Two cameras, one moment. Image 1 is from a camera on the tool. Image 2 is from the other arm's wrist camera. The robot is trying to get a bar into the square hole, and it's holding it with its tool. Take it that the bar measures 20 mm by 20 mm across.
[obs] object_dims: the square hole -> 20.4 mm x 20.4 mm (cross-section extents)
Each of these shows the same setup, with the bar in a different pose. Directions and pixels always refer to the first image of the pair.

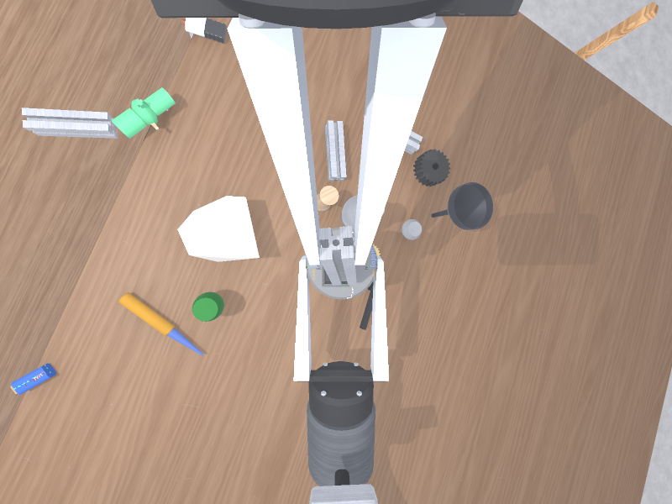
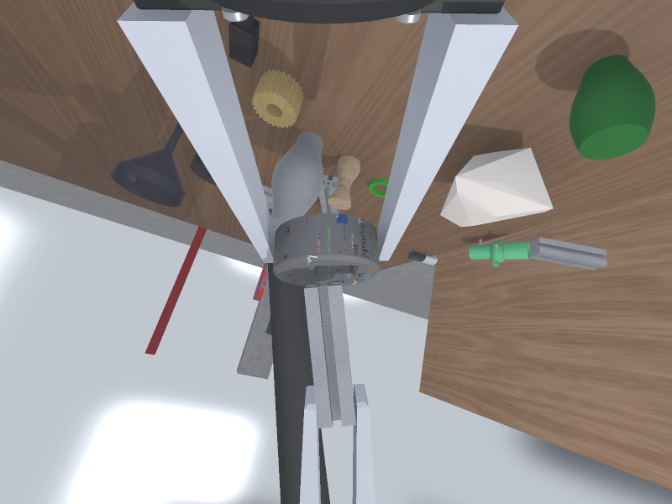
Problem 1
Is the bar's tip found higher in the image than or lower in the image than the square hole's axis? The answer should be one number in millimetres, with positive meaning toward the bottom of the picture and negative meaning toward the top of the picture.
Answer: -0.5
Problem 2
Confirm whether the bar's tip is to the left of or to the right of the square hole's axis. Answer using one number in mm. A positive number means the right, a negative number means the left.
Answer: 6.8
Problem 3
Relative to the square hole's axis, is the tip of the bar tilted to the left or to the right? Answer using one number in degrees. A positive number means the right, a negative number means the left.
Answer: 5
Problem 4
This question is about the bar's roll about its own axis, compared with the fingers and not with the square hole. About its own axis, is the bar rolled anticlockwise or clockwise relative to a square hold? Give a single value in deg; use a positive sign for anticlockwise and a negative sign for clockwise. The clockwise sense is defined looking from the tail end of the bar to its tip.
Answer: 3

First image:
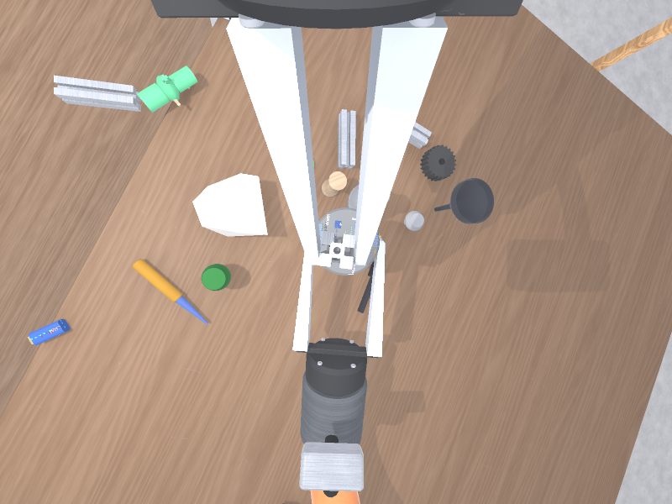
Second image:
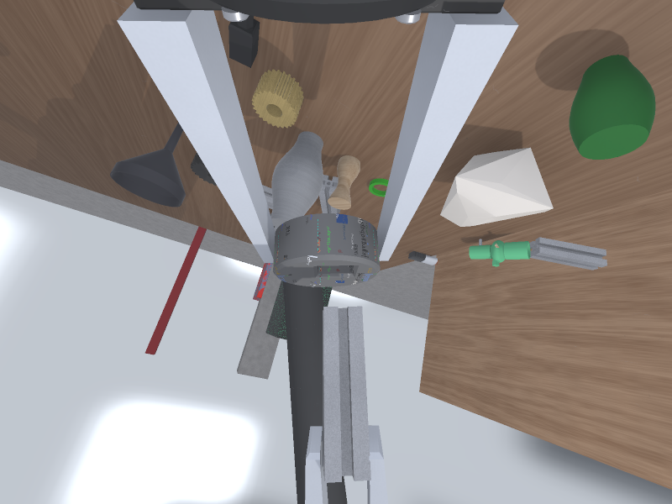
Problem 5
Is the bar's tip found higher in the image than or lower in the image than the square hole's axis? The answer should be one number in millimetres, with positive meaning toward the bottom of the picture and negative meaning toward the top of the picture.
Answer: -1.5
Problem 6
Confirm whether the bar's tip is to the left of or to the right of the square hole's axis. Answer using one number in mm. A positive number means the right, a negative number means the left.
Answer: -2.5
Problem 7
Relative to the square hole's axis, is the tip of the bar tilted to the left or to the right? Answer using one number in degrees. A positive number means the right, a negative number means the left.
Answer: 0
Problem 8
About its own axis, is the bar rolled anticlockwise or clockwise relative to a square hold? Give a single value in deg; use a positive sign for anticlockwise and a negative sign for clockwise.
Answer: -7

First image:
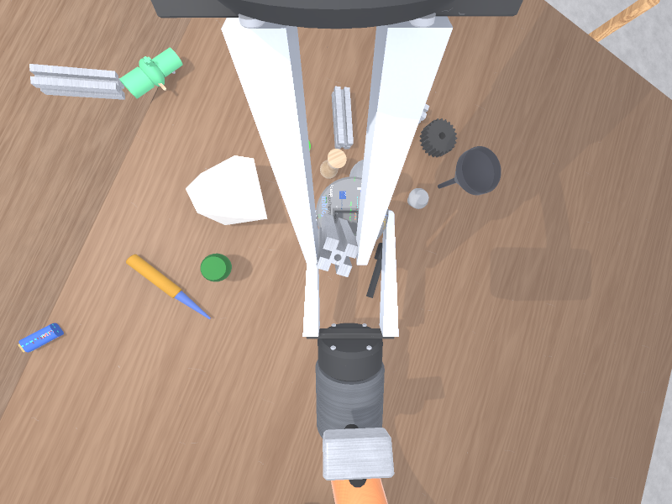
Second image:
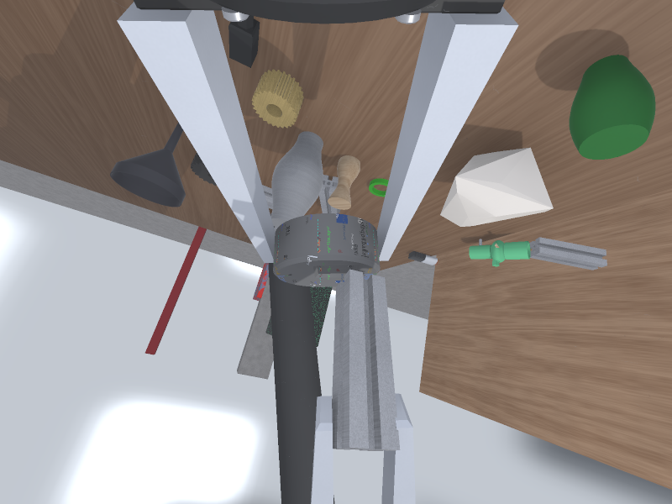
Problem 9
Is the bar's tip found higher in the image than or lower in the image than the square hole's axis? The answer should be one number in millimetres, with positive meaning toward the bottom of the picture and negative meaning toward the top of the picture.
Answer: 5.4
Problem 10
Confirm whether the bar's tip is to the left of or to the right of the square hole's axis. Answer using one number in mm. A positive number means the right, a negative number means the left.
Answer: -12.8
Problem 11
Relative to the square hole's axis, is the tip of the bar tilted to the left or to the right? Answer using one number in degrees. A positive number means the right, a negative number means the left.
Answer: -4
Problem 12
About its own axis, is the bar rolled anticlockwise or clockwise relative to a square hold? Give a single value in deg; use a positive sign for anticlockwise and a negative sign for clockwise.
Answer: -19
